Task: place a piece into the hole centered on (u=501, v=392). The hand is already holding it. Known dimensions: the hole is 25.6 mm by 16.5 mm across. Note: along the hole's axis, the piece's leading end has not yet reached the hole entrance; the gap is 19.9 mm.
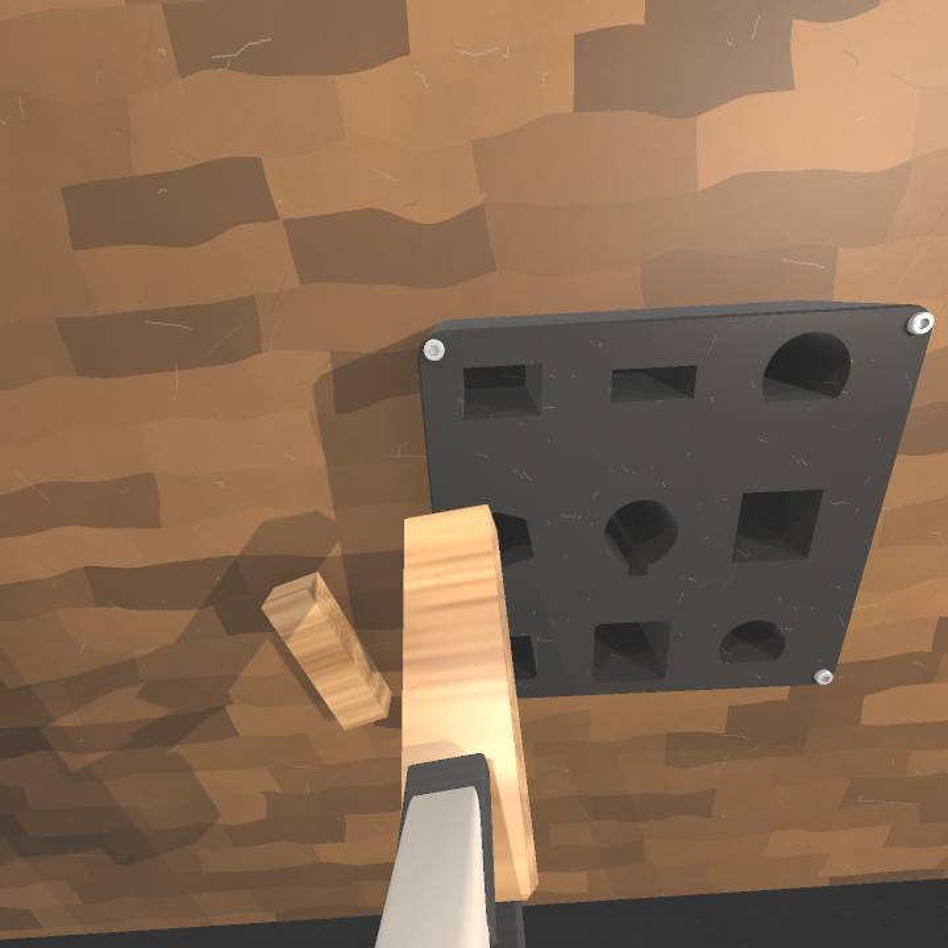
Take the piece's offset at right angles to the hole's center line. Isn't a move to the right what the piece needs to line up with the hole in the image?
Yes

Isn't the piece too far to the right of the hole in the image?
No

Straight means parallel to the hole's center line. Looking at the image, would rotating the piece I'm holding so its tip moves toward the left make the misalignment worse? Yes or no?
Yes

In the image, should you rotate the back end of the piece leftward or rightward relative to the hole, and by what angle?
Leftward, 2°

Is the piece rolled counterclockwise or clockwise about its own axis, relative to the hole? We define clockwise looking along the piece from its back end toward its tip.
counterclockwise

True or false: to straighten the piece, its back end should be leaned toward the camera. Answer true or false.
true

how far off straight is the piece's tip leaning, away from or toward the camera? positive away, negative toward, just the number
-33°

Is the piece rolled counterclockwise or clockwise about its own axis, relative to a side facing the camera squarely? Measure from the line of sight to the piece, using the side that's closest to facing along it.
counterclockwise

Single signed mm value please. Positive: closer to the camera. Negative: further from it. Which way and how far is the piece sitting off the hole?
-34.9

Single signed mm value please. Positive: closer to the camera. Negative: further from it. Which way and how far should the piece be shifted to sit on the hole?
34.9
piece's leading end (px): x=452, y=522
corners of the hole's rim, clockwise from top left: x=459, y=368, x=542, y=363, x=542, y=415, x=462, y=420
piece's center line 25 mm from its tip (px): x=456, y=602
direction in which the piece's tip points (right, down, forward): [-0.08, -0.81, 0.58]
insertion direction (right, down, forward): [-0.01, -0.36, 0.93]
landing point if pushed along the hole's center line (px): x=454, y=496
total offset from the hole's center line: 38.9 mm
